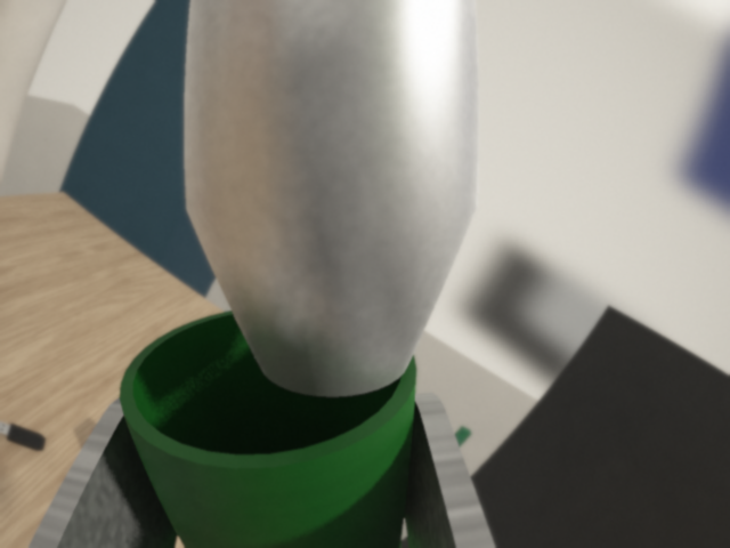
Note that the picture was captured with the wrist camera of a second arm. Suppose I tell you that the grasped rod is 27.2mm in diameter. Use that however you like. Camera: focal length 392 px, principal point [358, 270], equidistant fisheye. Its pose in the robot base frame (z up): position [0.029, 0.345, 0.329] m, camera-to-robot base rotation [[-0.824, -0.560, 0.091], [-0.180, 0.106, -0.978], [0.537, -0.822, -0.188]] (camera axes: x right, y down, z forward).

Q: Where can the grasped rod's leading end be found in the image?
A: [334, 356]
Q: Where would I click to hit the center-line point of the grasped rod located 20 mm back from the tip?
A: [331, 161]
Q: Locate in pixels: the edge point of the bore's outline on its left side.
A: [139, 366]
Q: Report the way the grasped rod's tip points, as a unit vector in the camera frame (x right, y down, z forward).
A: [0.00, 0.97, 0.25]
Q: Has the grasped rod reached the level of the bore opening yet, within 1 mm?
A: Yes
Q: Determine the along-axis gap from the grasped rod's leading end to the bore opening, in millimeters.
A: 1
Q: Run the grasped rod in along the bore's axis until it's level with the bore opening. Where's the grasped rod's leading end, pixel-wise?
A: [334, 361]
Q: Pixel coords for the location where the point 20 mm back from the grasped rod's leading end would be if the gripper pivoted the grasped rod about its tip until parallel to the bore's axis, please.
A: [327, 161]
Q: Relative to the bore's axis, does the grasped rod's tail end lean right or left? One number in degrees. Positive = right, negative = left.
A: 1
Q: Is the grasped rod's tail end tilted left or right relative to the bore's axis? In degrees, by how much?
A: 1° right
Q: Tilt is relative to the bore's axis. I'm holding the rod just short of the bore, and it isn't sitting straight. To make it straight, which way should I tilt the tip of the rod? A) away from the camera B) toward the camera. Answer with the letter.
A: A
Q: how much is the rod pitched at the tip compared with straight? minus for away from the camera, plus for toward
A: +3°
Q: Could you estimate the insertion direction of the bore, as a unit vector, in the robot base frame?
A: [-0.52, -0.19, -0.83]
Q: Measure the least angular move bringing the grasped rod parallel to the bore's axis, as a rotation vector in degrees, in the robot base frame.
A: [-3, 0, 2]
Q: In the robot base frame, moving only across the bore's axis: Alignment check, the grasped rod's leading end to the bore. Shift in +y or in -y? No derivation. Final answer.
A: +y
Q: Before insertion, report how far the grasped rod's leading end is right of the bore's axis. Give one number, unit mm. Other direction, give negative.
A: 7
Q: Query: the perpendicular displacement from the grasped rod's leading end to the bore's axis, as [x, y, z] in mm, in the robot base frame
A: [6.2, 1.4, -4.2]
